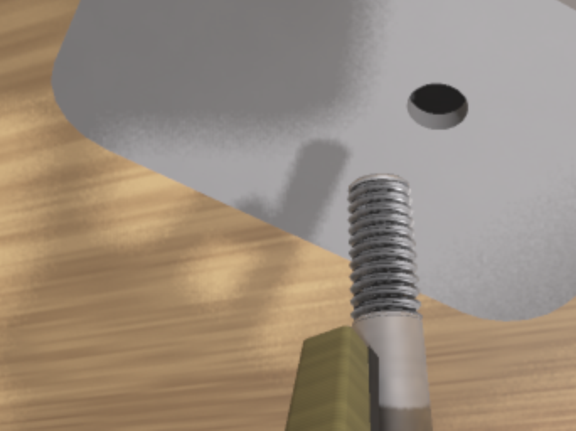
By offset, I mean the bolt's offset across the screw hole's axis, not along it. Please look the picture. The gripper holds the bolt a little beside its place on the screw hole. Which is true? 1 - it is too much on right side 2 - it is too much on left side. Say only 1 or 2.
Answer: 2
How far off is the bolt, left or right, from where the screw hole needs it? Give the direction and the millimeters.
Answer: 7.4 mm left
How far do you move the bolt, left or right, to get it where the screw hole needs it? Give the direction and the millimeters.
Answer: 7.4 mm right
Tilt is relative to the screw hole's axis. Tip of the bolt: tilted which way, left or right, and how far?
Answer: 8° to the left
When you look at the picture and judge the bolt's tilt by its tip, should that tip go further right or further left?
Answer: The tip should go further right.
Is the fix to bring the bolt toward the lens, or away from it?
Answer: Away from the lens, 4.6 mm.
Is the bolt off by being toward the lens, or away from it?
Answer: Toward the lens, 4.6 mm.
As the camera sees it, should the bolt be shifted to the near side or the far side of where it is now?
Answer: the far side
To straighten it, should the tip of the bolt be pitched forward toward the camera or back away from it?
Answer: The tip should be pitched back away from the camera.
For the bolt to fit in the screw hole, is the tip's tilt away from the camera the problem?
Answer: No
